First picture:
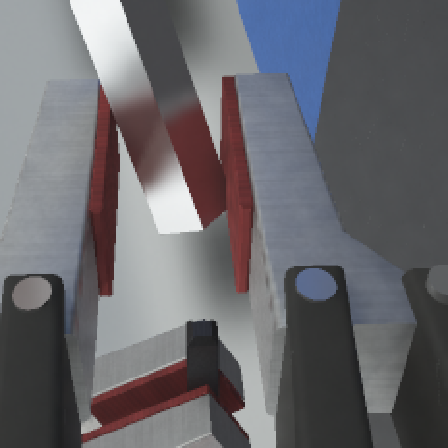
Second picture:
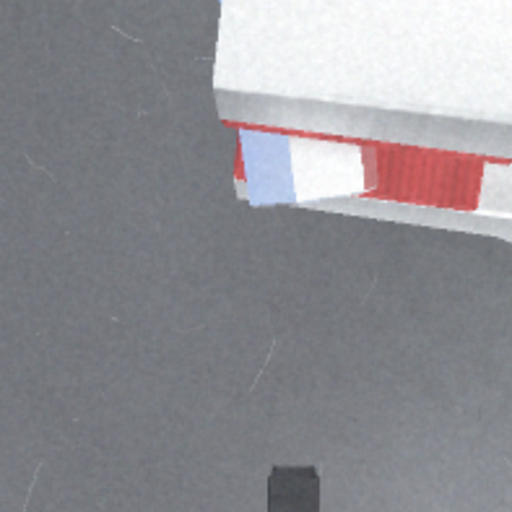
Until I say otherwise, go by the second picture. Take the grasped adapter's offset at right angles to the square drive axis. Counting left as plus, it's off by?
-2.7 mm
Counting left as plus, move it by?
2.7 mm
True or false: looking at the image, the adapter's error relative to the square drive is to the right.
True
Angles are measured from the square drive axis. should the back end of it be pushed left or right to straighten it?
right
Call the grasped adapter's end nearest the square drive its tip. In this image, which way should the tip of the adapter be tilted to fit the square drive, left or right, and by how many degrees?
Left, 8 degrees
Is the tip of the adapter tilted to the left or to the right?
The tip is tilted to the right.
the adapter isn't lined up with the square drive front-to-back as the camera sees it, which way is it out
forward, toward the camera
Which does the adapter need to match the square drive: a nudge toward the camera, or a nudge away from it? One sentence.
It needs a nudge away from the camera.
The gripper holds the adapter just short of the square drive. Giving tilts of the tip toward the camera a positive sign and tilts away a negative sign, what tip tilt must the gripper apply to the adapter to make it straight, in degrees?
+17°
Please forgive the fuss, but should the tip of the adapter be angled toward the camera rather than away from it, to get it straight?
Yes
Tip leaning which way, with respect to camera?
Away from the camera.
